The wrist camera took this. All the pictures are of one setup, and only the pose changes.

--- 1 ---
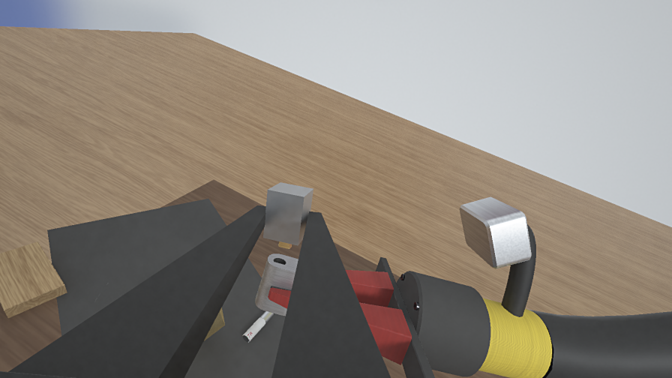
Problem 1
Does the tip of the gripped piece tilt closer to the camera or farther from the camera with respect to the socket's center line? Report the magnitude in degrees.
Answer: 2° farther
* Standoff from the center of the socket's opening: 14 mm

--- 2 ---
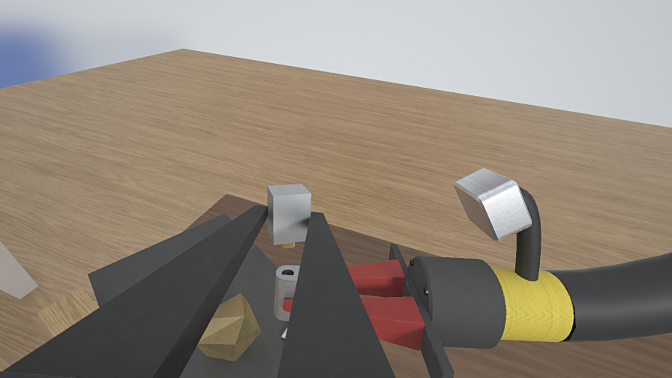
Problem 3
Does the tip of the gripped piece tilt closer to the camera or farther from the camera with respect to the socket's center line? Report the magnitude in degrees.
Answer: 0°
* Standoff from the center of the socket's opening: 24 mm

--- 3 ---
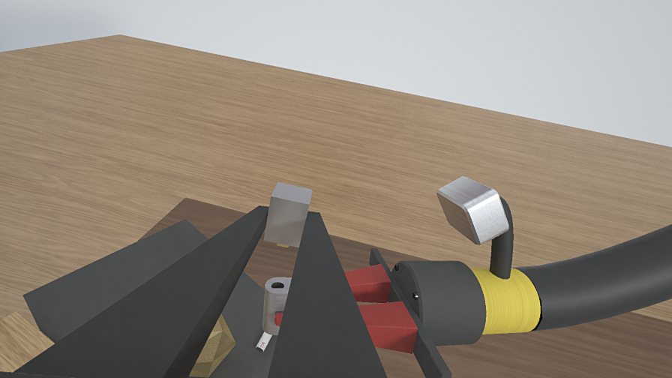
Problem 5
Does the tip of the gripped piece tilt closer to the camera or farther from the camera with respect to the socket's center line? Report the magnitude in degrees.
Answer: 9° farther
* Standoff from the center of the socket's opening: 29 mm

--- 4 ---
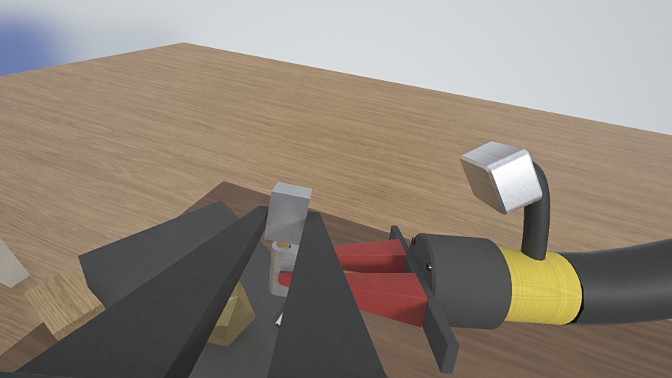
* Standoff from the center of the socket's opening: 3 mm

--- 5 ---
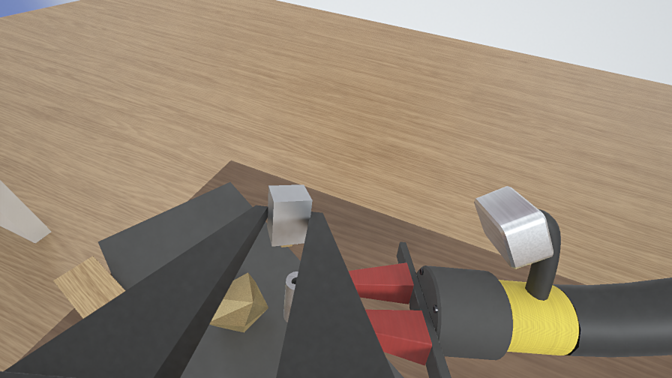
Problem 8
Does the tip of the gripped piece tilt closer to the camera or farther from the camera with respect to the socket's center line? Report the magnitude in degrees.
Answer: 0°
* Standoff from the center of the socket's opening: 28 mm

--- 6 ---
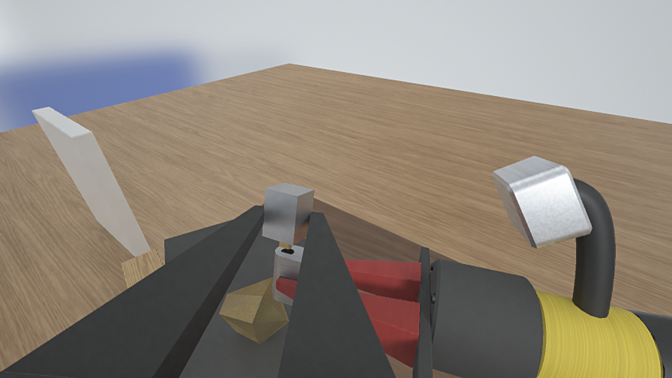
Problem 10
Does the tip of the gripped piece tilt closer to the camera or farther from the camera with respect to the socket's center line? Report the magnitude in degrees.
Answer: 2° closer
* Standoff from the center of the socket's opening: 5 mm
